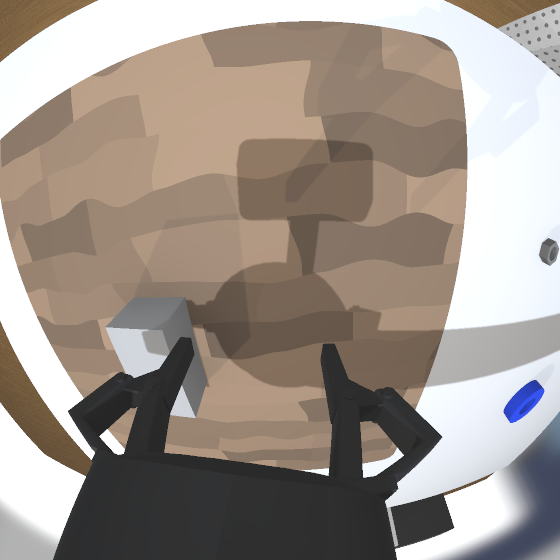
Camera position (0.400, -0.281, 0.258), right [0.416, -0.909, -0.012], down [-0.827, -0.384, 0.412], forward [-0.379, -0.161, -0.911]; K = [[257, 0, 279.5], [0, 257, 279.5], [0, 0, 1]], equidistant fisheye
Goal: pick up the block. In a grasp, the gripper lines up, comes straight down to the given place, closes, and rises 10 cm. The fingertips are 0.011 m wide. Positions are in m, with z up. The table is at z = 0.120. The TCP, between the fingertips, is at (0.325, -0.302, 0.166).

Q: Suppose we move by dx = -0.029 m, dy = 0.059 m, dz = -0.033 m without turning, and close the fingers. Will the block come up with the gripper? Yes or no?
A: Yes

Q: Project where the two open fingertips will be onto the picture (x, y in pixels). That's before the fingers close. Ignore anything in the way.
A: (118, 309) and (202, 316)

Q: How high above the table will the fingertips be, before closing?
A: 0.014 m

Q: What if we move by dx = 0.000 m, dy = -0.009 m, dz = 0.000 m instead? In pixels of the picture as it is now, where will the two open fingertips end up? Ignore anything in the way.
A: (210, 353) and (338, 358)
